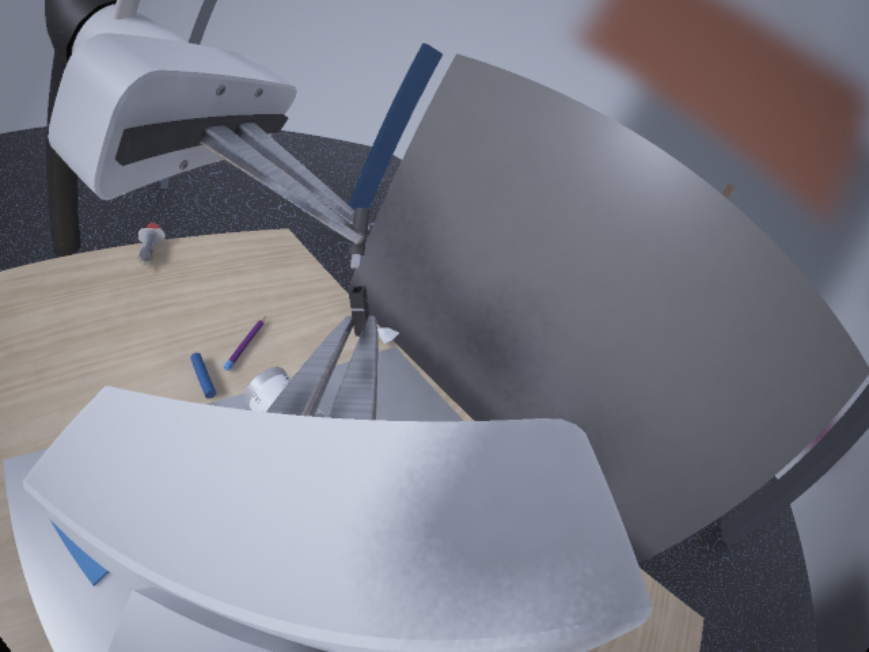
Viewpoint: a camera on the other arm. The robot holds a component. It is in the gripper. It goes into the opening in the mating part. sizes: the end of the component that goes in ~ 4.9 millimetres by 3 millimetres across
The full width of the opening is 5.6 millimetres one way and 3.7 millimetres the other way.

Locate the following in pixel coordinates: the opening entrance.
(357, 289)
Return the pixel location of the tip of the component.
(354, 268)
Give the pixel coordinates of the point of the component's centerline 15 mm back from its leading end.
(358, 235)
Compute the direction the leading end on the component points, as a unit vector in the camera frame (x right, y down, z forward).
[-0.10, 0.99, 0.04]
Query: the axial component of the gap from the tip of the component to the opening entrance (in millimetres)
8.3
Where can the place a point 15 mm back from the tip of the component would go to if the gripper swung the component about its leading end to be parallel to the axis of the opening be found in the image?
(351, 236)
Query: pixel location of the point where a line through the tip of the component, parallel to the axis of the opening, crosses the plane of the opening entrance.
(356, 284)
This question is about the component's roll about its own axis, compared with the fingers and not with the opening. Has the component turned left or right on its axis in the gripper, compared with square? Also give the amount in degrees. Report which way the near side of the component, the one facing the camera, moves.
Can't tell exactly from this view: probably between 10.0 deg left and 49.0 deg right. I'd look again from closer, or from another side.
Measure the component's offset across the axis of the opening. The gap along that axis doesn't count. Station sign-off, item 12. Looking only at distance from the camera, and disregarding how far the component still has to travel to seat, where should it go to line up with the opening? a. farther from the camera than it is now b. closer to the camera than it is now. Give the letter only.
b
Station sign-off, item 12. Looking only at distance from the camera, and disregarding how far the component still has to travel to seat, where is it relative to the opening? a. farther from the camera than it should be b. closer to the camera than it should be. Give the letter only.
a
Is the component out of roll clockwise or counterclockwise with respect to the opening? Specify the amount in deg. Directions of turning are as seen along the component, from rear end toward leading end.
Hard to tell from this view: probably between 8.0 deg counterclockwise and 67.0 deg counterclockwise. A closer look or another angle would help.
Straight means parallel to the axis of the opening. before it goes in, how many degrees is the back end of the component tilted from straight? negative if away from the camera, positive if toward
-27.1°
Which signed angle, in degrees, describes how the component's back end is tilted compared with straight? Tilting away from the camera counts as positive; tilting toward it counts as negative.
+27.1°
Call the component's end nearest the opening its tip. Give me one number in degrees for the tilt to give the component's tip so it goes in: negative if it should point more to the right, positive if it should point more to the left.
-13.3°
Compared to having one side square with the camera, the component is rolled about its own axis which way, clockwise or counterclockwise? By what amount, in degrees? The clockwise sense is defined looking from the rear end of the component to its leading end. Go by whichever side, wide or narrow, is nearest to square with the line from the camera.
Unclear from this view: somewhere between 29.0 deg clockwise and 29.0 deg counterclockwise. A closer look or another angle would help.
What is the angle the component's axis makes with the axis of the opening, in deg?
29.9
